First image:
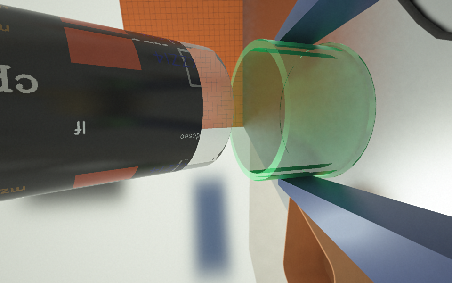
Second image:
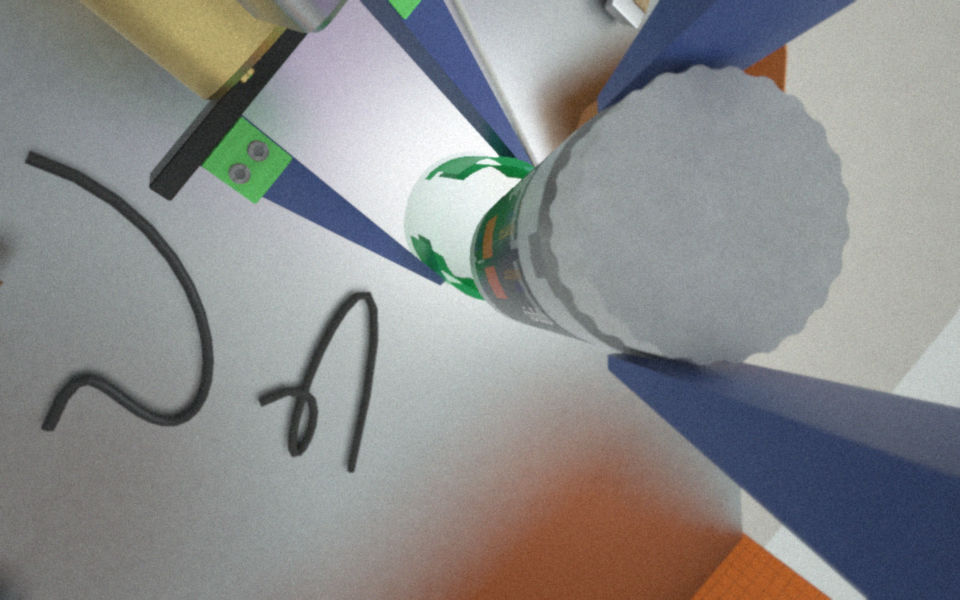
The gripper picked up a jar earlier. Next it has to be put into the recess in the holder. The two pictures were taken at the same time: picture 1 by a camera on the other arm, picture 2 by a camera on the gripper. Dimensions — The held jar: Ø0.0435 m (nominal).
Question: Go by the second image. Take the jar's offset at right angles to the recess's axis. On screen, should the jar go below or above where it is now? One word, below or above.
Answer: above

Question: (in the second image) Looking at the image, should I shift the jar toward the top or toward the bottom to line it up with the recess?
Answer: Shift it toward the top of the image.

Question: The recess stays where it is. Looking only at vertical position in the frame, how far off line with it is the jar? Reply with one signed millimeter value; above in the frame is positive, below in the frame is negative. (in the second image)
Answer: -4 mm

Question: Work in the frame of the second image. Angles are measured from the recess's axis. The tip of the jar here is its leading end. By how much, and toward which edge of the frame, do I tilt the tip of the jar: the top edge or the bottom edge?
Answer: 9° toward the top edge

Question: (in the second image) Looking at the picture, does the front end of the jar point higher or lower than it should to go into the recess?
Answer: lower

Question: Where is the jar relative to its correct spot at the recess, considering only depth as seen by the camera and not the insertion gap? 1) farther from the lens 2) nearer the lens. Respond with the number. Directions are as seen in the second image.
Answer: 1

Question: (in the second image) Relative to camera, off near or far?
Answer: Far

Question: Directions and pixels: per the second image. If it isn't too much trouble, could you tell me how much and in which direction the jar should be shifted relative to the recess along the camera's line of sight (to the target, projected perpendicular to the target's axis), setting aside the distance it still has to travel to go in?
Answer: 6 mm toward the camera

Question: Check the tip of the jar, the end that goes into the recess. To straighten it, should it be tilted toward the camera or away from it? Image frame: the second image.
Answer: Toward the camera

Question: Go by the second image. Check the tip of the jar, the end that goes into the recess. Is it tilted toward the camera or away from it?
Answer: Away from it
